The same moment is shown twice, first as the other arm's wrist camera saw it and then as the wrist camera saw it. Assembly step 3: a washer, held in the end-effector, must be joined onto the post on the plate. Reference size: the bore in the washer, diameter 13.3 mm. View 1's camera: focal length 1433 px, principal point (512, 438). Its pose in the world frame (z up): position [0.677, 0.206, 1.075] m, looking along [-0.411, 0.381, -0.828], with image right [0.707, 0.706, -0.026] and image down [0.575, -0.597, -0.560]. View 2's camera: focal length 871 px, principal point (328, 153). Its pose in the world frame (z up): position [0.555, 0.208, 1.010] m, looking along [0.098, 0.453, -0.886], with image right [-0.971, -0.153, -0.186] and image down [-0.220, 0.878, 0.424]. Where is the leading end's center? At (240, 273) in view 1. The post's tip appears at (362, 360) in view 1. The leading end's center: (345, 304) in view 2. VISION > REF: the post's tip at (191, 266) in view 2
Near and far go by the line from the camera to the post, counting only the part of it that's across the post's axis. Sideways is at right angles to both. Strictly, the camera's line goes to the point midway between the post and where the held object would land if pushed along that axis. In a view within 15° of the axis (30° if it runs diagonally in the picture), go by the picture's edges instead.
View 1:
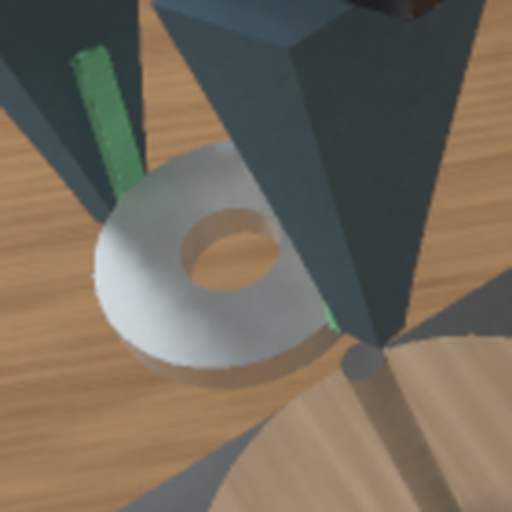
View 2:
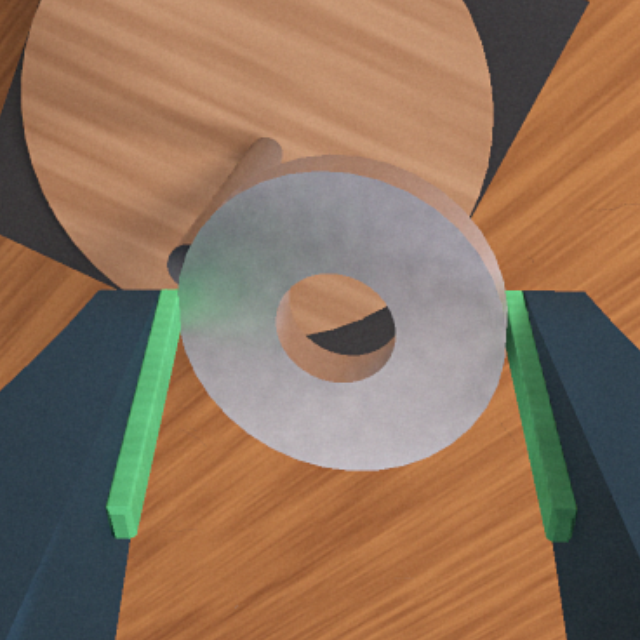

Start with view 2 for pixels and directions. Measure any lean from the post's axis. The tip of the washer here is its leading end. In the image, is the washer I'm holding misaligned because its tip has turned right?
Yes

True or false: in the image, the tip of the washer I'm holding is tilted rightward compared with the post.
True

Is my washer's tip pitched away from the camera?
No.

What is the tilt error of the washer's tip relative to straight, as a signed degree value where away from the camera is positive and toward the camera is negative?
-5°
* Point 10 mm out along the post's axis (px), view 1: (341, 319)
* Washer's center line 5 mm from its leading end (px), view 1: (231, 251)
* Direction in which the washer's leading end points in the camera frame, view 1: [0.07, 0.46, 0.89]
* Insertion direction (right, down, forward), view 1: [0.18, 0.47, 0.86]
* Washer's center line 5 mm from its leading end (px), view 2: (336, 326)
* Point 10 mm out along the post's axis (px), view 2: (167, 302)
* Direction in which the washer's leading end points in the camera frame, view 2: [0.22, -0.31, 0.92]
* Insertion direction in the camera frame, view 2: [0.11, -0.27, 0.96]
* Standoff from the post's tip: 6.3 mm
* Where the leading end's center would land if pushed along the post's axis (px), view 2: (350, 281)
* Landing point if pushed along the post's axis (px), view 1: (256, 299)

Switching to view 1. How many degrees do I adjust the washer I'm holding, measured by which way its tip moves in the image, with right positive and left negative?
5°

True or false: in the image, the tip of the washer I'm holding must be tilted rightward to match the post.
True
